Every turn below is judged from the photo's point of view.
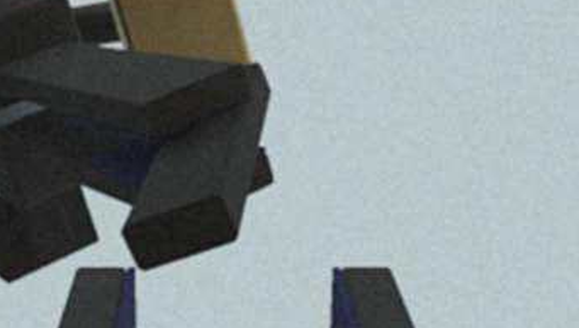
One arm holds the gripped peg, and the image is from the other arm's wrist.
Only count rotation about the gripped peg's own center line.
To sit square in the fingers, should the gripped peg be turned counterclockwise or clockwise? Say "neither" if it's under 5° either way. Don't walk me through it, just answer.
clockwise
